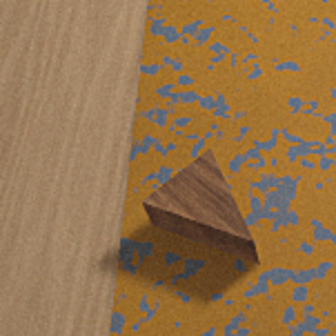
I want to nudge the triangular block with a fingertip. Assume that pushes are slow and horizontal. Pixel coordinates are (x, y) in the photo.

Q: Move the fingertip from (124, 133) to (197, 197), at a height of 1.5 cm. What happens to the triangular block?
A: It slides along with almost no turn.
